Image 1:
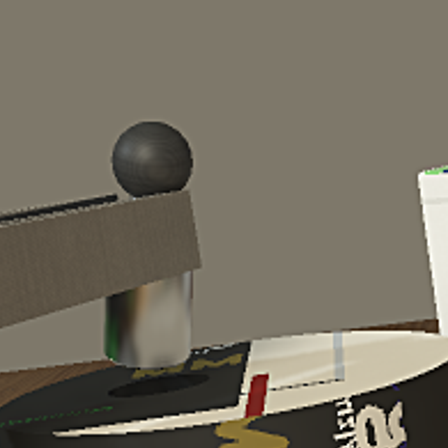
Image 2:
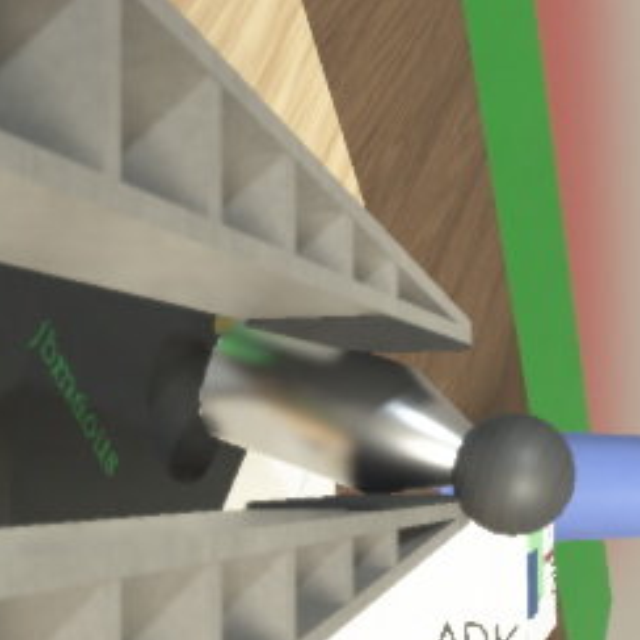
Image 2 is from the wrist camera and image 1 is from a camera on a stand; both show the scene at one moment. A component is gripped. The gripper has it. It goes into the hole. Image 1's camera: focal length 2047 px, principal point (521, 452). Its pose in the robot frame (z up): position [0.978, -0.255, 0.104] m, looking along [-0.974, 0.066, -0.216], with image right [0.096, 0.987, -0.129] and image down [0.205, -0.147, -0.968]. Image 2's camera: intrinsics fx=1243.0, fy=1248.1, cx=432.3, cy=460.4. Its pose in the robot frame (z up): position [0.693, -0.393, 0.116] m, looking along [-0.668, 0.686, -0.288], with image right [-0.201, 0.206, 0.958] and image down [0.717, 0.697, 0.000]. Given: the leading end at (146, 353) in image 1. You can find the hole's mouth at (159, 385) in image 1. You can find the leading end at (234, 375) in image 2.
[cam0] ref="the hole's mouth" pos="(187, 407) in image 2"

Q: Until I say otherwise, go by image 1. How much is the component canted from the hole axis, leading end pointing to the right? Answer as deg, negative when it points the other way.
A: -10.4
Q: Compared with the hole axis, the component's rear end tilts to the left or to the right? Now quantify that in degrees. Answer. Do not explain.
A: 10.4° right
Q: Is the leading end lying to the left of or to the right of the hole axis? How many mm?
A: 1.2 mm left
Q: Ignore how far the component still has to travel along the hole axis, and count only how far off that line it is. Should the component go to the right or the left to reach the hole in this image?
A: The right
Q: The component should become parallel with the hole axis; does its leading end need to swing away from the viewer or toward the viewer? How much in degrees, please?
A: 15.8° toward
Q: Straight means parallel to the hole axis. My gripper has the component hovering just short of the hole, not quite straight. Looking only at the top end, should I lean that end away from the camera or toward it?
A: Away from the camera.
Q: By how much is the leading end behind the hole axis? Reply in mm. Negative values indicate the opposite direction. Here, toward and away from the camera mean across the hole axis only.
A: 4.2
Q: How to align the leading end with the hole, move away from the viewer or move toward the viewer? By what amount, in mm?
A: 4.2 mm toward
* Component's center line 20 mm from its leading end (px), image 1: (149, 256)
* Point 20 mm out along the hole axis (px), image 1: (141, 282)
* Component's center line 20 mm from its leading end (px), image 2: (373, 424)
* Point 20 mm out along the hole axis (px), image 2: (334, 405)
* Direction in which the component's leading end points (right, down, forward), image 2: [-0.90, -0.32, 0.30]
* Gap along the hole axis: 5.8 mm
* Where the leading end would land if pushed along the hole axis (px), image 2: (193, 376)
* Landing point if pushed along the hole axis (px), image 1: (151, 382)
